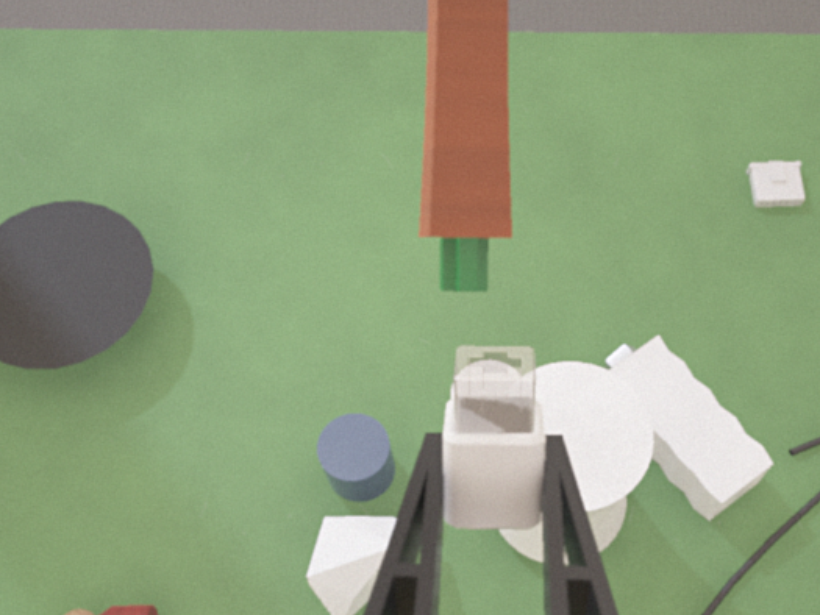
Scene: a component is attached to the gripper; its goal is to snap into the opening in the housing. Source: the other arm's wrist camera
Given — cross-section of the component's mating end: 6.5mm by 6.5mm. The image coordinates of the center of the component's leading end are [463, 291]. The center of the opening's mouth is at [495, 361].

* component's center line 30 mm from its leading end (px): [466, 67]
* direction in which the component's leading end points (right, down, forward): [-0.01, 0.98, 0.21]
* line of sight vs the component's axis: 87°
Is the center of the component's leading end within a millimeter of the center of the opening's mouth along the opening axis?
no
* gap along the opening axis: 7.6 mm
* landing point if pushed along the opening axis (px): [463, 340]
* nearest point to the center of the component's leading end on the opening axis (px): [496, 309]
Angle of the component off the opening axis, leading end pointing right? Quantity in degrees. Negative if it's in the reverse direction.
-1
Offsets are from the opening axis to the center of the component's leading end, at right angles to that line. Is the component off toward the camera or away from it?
away
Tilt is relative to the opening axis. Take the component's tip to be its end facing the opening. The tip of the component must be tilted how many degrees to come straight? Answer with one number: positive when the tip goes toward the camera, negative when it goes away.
-17°
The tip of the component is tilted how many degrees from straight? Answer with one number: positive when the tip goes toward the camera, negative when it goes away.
+17°
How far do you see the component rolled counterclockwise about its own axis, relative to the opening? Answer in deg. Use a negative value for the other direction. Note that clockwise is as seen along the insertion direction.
+12
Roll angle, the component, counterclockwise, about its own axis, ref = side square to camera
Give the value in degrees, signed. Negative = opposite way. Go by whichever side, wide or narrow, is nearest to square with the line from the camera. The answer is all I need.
+10
